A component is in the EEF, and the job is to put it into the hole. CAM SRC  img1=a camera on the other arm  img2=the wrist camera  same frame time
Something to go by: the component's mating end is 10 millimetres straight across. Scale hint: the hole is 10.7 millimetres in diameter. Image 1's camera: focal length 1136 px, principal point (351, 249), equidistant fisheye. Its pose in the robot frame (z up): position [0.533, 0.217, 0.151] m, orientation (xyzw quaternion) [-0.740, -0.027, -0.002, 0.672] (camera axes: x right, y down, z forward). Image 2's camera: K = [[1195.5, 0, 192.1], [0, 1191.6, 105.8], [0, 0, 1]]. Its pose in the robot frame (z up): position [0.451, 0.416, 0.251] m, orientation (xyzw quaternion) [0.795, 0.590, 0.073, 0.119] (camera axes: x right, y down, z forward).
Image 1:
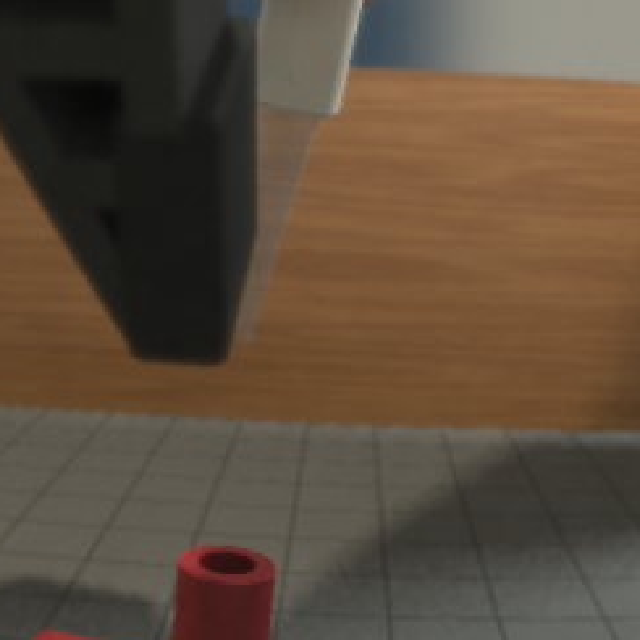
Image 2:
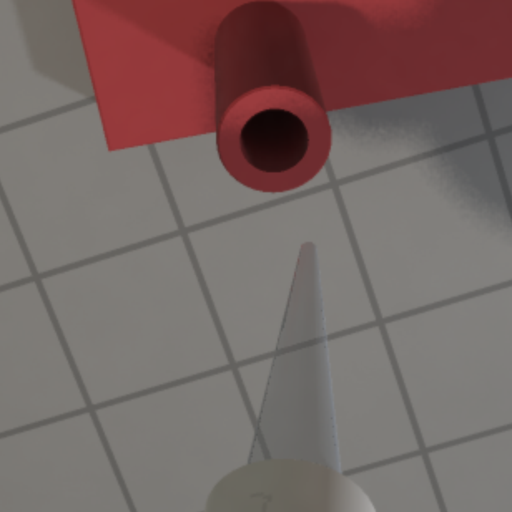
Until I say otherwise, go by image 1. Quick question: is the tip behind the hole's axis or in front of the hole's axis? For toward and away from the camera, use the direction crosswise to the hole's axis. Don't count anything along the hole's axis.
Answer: Behind

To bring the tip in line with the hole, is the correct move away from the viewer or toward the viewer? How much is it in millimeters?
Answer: 2.6 mm toward

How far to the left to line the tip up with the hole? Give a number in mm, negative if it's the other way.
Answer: -0.9

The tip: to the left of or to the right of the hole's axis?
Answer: Left

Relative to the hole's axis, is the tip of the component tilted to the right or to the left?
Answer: Left

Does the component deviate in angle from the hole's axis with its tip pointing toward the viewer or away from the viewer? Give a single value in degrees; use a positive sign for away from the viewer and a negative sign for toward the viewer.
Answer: 9

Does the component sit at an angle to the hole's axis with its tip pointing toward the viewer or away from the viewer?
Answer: Away
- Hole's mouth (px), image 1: (227, 563)
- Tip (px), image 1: (242, 342)
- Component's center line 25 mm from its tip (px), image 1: (270, 205)
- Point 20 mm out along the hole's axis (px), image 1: (236, 458)
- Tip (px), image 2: (308, 248)
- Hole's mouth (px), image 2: (274, 140)
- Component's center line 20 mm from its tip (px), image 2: (301, 356)
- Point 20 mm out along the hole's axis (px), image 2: (281, 194)
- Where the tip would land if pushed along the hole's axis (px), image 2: (287, 129)
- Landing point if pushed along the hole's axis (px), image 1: (222, 557)

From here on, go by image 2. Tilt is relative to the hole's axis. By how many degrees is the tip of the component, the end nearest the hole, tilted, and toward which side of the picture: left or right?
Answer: 8° to the right

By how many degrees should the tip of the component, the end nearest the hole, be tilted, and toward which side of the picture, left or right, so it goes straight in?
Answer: 8° to the left
